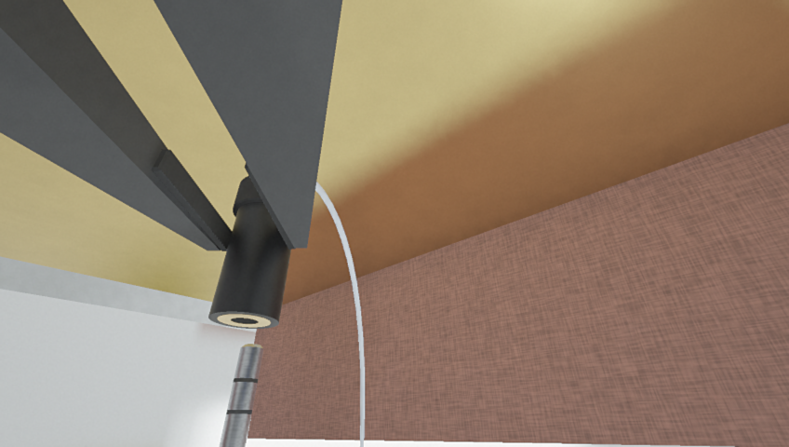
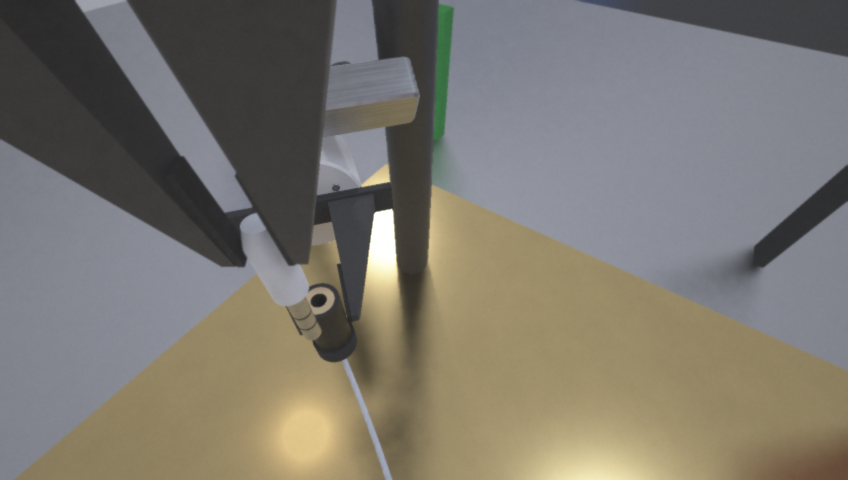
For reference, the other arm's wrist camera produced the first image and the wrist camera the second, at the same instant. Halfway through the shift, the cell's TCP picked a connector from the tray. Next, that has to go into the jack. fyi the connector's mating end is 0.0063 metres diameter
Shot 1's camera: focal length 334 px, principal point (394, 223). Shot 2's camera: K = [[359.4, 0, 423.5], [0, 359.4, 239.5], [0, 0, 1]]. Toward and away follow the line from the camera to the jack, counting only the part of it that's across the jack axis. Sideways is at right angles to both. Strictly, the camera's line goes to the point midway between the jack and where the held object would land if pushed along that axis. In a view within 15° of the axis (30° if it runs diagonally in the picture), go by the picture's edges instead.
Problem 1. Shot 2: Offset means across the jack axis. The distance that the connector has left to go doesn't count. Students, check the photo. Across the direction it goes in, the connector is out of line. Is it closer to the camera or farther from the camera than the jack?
Closer

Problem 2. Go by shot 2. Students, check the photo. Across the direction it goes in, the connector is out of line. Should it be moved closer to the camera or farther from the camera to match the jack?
Farther

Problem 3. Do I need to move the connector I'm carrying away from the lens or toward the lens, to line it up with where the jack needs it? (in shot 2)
I need to move it away from the lens.

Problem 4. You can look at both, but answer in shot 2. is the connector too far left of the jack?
yes
